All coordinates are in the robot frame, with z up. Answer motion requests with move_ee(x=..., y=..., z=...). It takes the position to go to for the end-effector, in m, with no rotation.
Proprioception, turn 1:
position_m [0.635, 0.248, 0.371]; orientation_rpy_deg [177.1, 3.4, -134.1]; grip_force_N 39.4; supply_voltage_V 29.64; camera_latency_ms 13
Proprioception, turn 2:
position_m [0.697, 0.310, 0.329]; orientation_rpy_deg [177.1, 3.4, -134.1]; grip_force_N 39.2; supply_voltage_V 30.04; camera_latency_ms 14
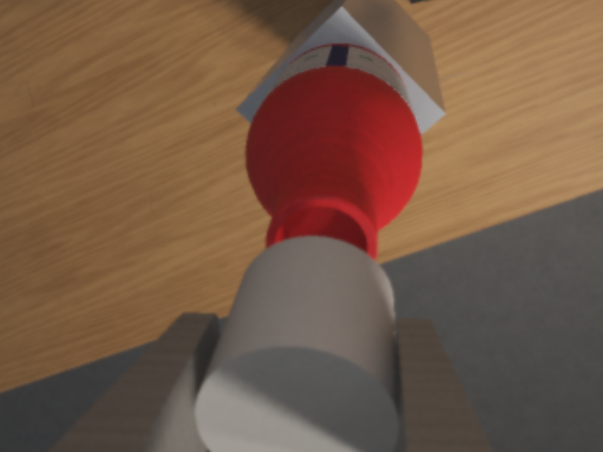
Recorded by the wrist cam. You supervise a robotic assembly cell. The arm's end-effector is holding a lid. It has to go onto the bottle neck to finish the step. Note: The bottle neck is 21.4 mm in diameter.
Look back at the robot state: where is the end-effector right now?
[0.697, 0.310, 0.329]
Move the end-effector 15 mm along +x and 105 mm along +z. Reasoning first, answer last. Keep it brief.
Now at [0.697, 0.310, 0.329]
Move by [0.015, 0.000, 0.105]
x: 0.697 + 0.015 = 0.712
y: 0.310 + 0.000 = 0.310
z: 0.329 + 0.105 = 0.434
So: move_ee(x=0.712, y=0.310, z=0.434)
